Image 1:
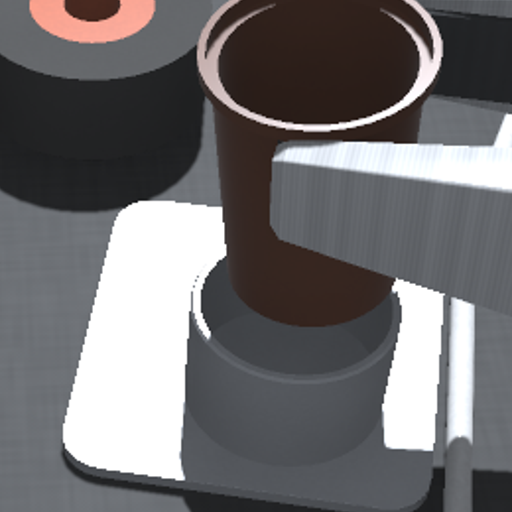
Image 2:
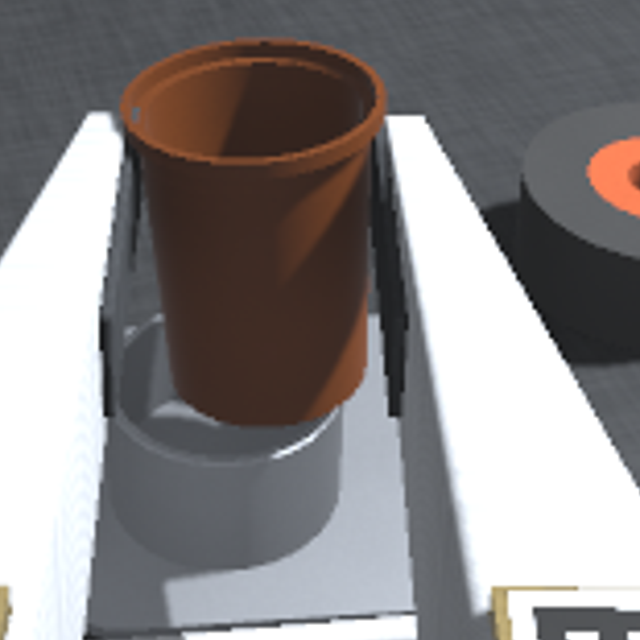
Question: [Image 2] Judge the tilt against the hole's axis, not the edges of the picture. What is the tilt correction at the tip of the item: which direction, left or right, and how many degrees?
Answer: Left, 3°

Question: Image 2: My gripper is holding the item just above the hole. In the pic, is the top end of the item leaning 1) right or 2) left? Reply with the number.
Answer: 2

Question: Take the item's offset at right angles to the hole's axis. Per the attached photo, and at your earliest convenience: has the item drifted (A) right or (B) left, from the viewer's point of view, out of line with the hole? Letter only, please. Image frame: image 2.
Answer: A

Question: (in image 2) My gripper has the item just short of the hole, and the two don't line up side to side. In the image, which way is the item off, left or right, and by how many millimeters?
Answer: Right, 5.5 mm

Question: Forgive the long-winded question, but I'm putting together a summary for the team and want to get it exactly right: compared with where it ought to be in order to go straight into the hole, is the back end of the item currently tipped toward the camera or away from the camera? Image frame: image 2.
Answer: Away

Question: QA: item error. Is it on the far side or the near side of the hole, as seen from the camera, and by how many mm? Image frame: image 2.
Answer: Near side, 1.1 mm
